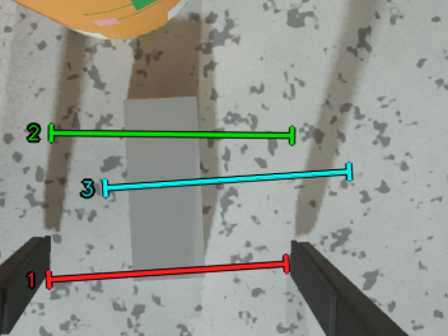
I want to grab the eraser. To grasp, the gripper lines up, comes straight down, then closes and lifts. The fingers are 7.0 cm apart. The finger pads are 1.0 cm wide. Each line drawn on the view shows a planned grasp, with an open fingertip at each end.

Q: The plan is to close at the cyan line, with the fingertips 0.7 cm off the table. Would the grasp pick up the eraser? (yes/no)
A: yes
